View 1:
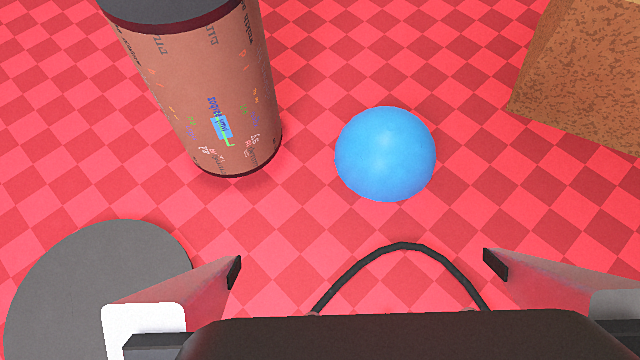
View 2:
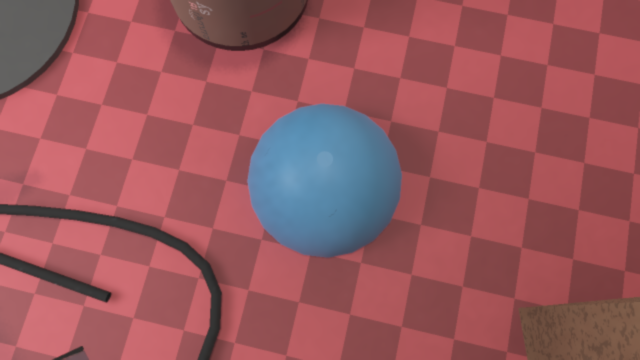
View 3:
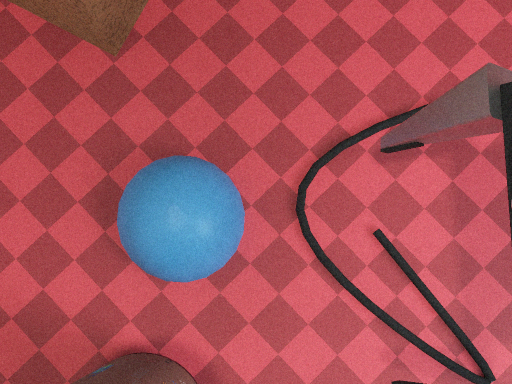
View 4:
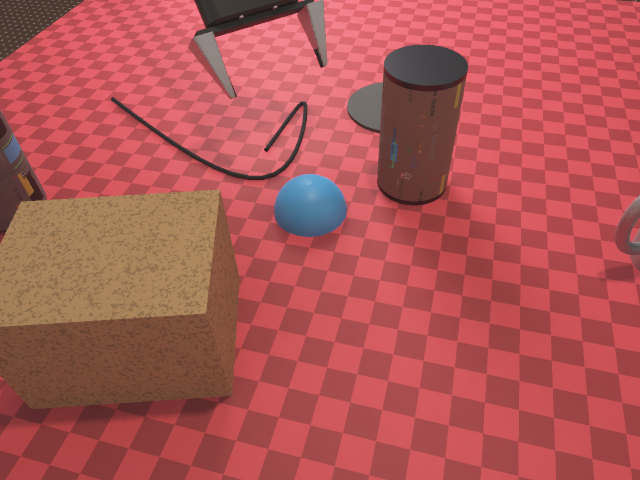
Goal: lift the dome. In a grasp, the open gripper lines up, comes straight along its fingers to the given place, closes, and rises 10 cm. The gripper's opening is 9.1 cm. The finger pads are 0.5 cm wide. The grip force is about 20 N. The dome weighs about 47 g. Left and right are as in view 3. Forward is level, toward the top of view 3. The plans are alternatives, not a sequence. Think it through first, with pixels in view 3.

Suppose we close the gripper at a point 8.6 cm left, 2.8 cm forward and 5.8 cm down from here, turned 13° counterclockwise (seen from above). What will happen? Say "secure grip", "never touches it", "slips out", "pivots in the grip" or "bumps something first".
Open fingertips: (169, 124) and (212, 301)
Their height above the table: 2.1 cm
Way in: clear.
The fingers overlap it by 1.2 cm from their tips.
They meet a corner or a slope.
That's too steep for friction to hold.
Answer: slips out

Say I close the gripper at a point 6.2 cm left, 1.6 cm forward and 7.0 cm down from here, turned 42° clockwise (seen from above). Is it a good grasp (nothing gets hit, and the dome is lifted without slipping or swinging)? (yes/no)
Open fingertips: (180, 304) and (297, 171)
Their height above the table: 0.8 cm
Way in: clear.
The fingers overlap it by 0.4 cm from their tips.
They only catch its edge, so the first finger pushes it aside.
Answer: no
